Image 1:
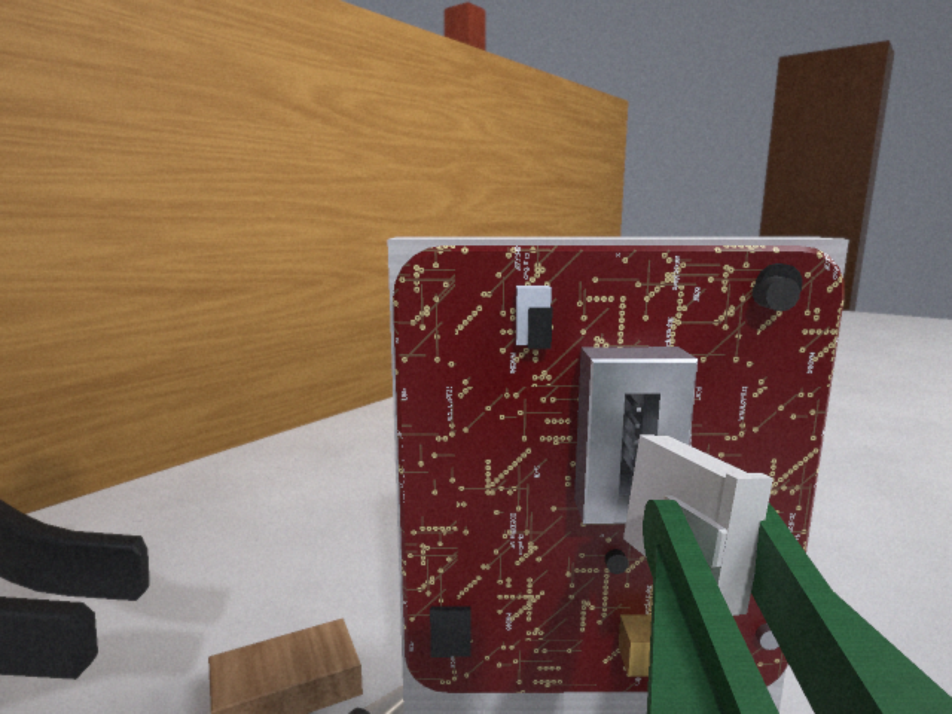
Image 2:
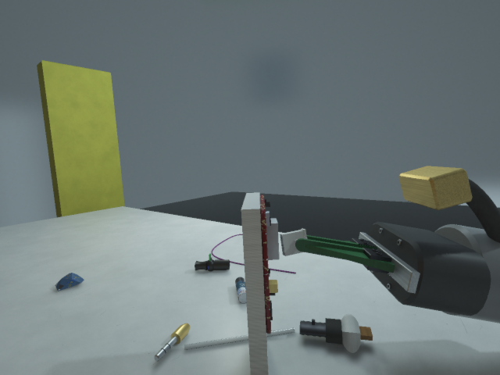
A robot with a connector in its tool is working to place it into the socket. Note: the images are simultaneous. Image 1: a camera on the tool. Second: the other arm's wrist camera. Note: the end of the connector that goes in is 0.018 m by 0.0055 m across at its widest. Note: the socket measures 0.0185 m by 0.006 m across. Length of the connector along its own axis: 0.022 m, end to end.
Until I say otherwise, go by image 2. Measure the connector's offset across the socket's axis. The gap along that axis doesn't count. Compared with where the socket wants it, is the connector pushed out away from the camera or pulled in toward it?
Pushed out
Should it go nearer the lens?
Yes
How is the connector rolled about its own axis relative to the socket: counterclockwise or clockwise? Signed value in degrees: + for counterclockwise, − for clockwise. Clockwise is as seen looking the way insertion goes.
-7
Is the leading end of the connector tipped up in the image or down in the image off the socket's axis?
Down
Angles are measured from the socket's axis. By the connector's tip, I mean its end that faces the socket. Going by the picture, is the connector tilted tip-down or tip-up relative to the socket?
tip-down
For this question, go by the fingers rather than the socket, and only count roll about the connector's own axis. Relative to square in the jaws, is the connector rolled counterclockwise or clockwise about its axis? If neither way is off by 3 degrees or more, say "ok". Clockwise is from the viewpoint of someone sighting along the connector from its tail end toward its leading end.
Clockwise
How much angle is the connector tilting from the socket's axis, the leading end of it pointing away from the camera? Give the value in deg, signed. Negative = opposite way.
-17
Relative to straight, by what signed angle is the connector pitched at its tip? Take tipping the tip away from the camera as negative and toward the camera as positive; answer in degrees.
+17°
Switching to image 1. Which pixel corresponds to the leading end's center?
(644, 486)
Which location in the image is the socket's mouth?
(639, 445)
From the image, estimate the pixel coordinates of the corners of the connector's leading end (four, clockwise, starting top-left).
(638, 434), (666, 435), (649, 536), (622, 537)
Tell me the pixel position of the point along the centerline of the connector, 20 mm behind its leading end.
(732, 542)
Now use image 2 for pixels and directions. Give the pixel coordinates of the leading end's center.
(282, 245)
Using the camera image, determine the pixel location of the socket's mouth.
(277, 238)
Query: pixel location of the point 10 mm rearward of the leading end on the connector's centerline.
(293, 242)
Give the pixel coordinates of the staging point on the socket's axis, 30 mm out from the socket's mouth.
(314, 236)
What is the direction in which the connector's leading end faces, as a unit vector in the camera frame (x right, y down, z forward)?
[-0.95, 0.13, -0.28]
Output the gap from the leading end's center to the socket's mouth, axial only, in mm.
3 mm
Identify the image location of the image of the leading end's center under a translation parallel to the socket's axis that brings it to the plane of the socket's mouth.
(278, 245)
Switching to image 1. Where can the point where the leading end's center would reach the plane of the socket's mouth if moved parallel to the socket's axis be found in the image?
(638, 477)
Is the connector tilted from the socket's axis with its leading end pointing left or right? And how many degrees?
Left, 19 degrees
